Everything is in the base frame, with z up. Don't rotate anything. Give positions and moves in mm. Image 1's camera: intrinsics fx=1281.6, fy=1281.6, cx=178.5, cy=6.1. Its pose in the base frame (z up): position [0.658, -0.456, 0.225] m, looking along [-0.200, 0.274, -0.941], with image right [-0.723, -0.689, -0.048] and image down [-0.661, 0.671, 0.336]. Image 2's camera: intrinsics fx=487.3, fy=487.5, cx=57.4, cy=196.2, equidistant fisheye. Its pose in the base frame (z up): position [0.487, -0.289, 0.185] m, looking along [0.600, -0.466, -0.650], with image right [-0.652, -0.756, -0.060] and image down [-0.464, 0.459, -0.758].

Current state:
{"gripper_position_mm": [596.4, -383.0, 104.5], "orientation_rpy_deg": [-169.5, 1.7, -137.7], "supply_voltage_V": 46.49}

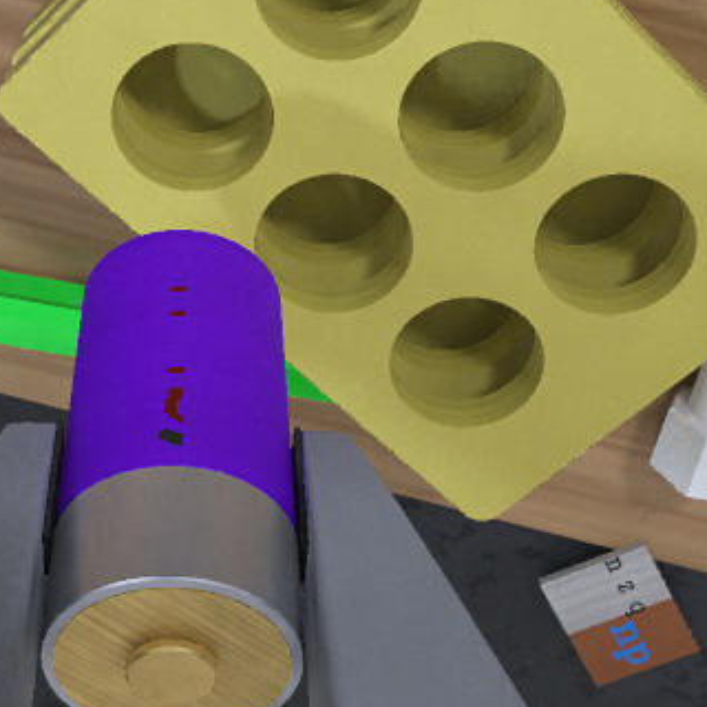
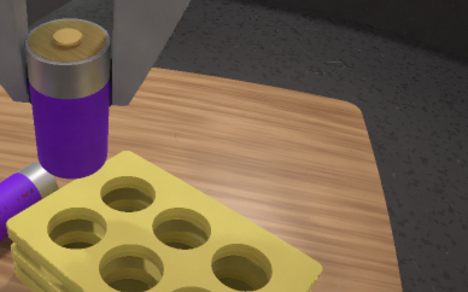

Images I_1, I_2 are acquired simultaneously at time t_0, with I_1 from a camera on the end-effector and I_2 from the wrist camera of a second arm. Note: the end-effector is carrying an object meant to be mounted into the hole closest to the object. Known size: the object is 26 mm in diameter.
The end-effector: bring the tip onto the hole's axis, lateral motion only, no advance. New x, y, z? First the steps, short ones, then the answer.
Now at [596.4, -383.0, 104.5]
Move by [4.6, -4.4, 0.0]
x: 596.4 + 4.6 = 601.0
y: -383.0 - 4.4 = -387.4
z: 104.5 + 0.0 = 104.5
Answer: [601.0, -387.4, 104.5]
